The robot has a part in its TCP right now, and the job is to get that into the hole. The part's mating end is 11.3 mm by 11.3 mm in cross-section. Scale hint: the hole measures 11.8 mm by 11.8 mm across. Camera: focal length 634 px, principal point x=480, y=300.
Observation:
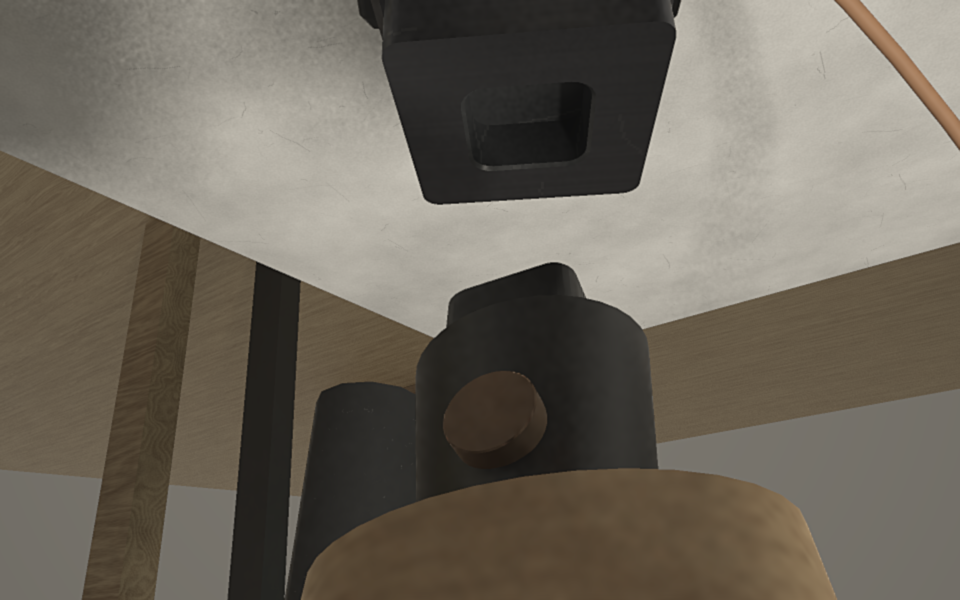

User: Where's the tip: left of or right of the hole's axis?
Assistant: Left

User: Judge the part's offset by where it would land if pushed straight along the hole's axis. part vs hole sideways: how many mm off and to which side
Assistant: 1.1 mm, left

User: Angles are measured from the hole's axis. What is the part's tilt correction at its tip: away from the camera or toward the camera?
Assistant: The tip needs 26.1° toward the camera.

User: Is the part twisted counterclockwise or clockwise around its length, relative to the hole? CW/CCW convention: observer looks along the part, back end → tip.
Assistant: Counterclockwise

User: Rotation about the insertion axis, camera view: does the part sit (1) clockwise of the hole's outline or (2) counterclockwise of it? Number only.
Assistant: 2

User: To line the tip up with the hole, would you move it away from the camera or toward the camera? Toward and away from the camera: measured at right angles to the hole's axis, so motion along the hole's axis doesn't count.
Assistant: Toward

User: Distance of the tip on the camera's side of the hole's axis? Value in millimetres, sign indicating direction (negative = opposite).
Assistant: -1.5

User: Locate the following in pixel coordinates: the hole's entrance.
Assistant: x=528, y=130

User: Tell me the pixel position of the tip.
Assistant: x=527, y=321

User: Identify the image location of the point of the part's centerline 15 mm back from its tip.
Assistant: x=533, y=465

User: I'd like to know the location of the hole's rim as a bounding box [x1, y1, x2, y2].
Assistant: [462, 82, 594, 170]

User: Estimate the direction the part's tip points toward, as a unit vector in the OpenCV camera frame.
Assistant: [0.03, -0.64, 0.77]

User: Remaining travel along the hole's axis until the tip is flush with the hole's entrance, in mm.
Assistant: 19.5 mm

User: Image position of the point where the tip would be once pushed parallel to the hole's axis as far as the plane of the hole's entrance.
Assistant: x=517, y=141

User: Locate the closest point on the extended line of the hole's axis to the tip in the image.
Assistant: x=539, y=314
